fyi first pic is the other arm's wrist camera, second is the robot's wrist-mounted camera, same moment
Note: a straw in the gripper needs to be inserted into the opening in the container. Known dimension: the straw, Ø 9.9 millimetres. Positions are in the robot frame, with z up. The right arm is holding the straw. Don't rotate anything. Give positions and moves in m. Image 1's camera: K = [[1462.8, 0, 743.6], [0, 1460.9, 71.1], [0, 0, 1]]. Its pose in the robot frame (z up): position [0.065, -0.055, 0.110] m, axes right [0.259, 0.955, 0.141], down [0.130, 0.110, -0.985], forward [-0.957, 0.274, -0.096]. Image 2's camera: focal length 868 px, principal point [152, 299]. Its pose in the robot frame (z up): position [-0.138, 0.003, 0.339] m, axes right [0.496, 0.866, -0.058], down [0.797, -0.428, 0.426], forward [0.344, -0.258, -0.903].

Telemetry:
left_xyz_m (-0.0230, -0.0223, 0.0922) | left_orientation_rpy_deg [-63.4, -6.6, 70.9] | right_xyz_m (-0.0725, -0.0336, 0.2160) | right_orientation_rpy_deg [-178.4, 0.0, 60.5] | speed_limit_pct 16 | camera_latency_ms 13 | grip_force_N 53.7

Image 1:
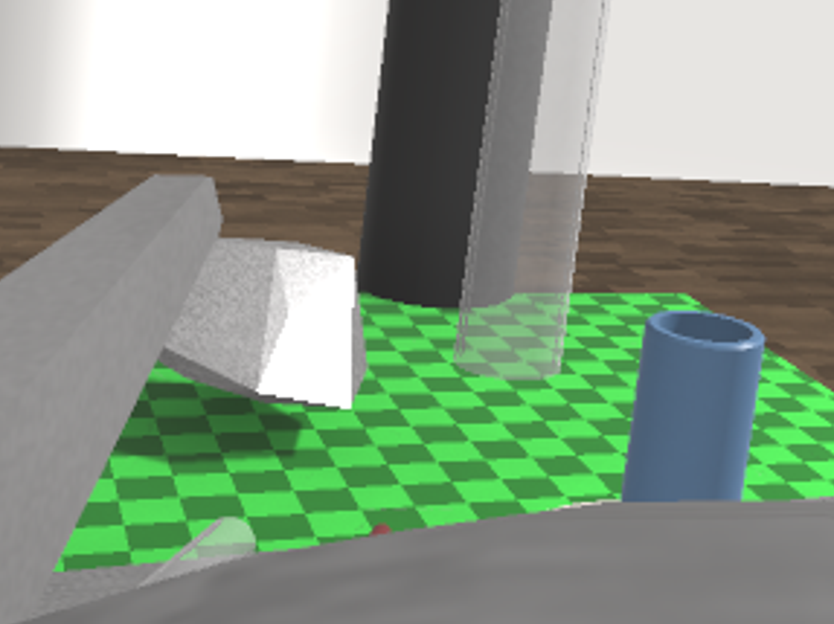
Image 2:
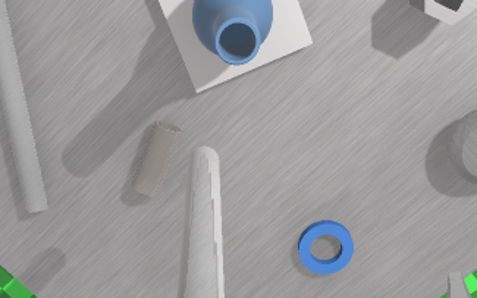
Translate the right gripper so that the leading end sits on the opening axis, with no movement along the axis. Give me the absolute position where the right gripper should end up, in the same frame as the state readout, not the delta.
(-0.0999, -0.0071, 0.2160)

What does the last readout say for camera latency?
13 ms
